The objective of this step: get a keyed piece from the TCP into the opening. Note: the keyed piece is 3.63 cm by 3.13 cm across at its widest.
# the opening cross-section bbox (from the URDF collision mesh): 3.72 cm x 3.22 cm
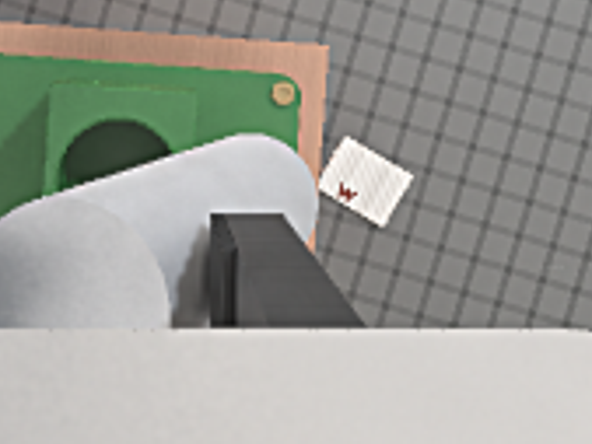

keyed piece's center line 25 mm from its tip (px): (224, 216)
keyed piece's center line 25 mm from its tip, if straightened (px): (262, 217)
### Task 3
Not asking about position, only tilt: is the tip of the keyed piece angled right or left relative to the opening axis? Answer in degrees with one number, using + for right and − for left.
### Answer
19
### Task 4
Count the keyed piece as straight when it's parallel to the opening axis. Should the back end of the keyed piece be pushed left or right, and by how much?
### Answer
Right, 19°
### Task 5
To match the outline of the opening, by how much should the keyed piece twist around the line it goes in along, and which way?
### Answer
Clockwise, 4°.
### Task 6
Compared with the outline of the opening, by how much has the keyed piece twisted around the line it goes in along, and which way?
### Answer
Anticlockwise, 4°.
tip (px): (251, 200)
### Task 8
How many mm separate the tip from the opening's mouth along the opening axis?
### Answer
Unclear when looking along the axis: probably 23 to 55 mm. A side view would settle it.
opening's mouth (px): (117, 181)
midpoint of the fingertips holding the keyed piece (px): (99, 272)
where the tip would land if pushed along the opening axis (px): (239, 181)
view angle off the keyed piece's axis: 16°
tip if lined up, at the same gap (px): (113, 200)
